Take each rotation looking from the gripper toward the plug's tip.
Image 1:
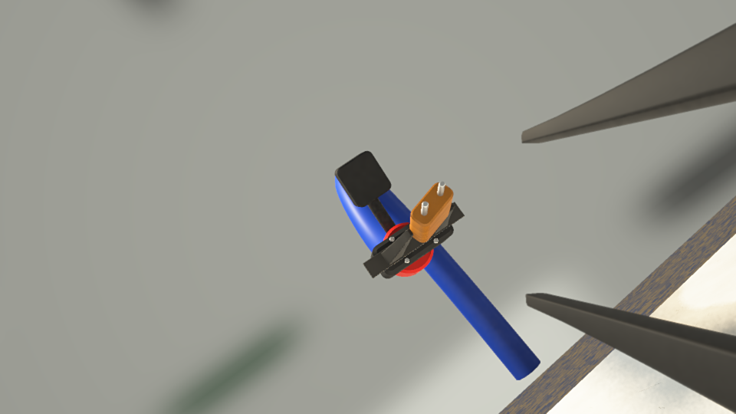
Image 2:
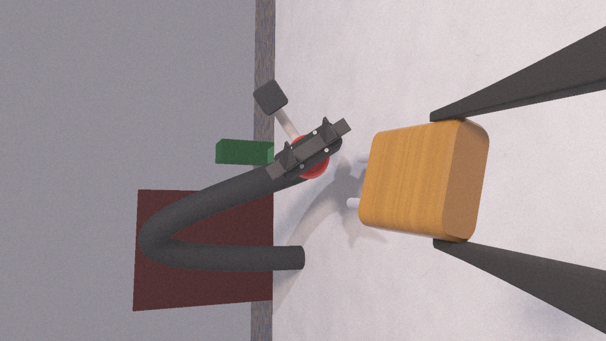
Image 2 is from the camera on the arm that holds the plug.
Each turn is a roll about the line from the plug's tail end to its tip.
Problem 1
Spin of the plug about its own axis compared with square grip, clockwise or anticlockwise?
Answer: Clockwise

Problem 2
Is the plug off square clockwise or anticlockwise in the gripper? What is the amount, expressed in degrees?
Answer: 16 degrees clockwise
